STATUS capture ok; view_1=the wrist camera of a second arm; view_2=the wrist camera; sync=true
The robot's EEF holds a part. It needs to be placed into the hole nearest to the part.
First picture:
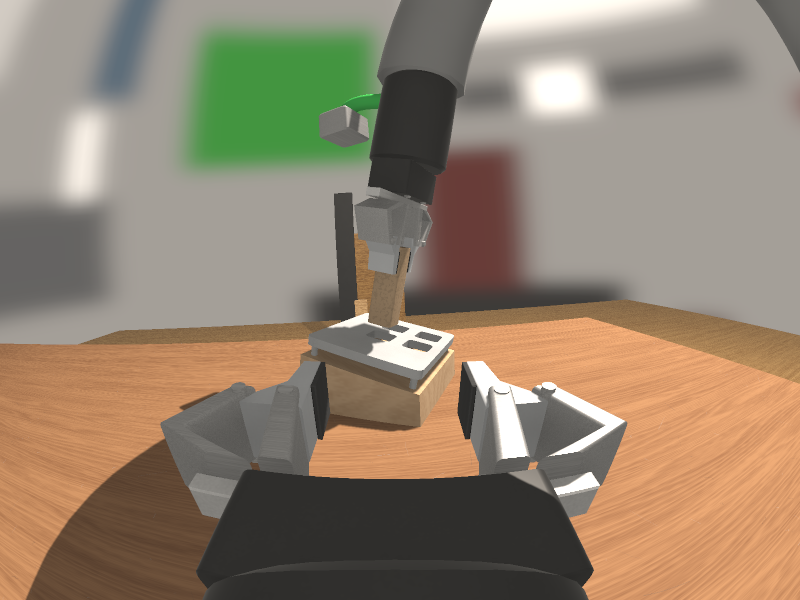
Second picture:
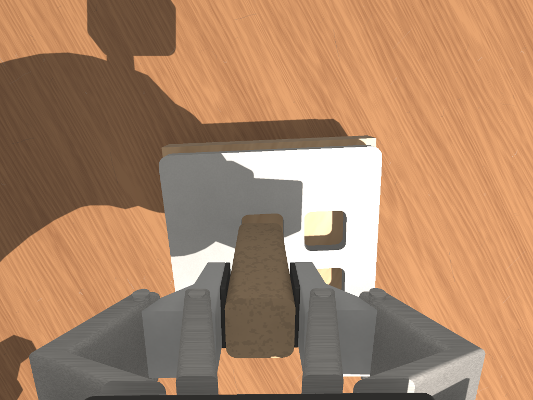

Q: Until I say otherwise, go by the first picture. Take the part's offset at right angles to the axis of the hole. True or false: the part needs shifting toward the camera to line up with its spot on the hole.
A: False
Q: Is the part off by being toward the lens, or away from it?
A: Toward the lens, 1.3 mm.
